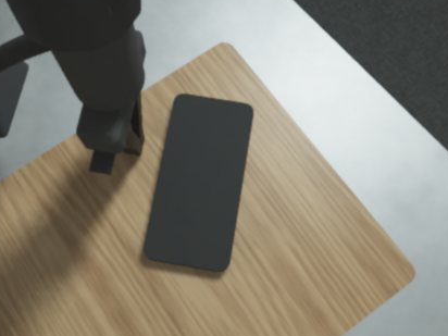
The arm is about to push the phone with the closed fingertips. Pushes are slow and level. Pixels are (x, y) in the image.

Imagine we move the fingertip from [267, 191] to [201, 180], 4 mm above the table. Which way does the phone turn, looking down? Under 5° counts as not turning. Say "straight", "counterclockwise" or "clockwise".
straight
